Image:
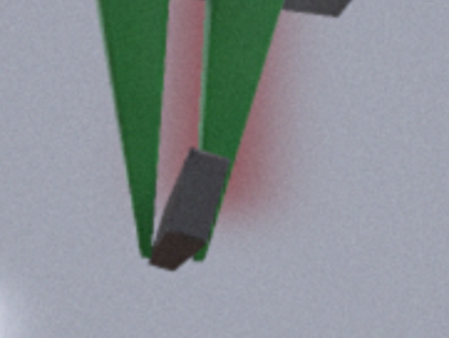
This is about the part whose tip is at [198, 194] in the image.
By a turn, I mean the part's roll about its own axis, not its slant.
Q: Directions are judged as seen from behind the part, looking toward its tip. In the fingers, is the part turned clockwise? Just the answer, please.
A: no
